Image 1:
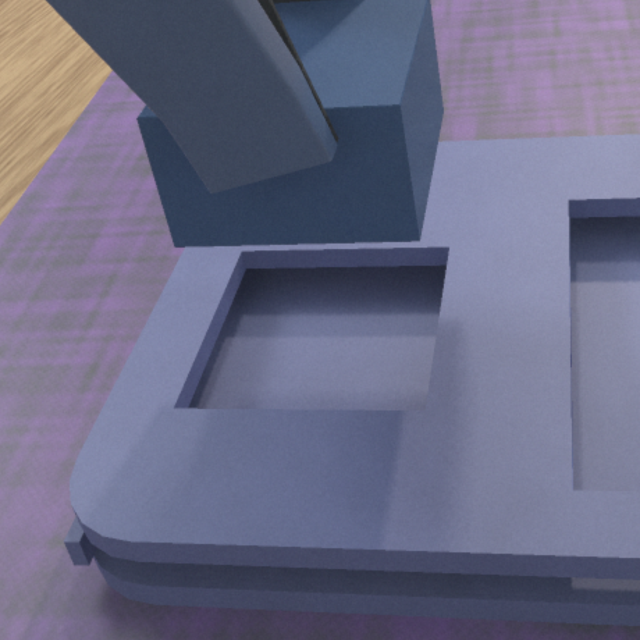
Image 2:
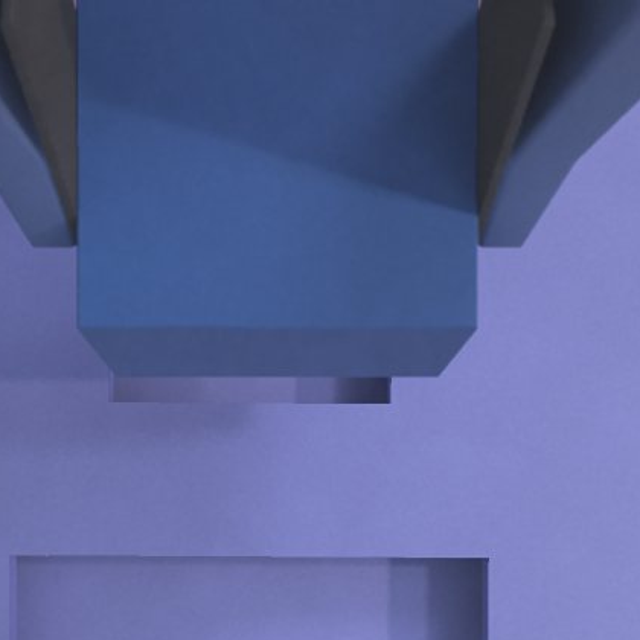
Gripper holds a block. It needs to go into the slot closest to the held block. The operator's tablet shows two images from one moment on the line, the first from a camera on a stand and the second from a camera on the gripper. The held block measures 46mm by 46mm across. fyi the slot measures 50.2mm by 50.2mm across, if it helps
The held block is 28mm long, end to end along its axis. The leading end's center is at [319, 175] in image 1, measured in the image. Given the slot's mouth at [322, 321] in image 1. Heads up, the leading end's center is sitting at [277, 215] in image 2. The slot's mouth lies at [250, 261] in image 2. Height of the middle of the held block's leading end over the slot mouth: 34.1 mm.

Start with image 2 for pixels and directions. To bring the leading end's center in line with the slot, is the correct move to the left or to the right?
Left
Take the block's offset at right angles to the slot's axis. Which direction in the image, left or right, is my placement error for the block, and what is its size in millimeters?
Right, 4.6 mm
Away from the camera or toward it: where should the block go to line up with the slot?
Away from it
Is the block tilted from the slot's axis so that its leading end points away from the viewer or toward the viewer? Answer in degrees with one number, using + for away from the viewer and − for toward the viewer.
0.0
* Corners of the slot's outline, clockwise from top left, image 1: [241, 251], [449, 246], [425, 410], [173, 408]
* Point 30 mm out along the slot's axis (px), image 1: [297, 206]
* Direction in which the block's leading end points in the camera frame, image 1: [0.12, 0.86, 0.49]
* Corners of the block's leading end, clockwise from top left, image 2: [115, 53], [438, 53], [438, 377], [116, 377]
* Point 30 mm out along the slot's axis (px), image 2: [244, 196]
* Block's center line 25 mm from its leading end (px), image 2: [277, 138]
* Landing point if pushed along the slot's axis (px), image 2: [277, 285]
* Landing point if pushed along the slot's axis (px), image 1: [345, 306]
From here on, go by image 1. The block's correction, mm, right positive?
-5.6 mm
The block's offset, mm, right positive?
5.6 mm
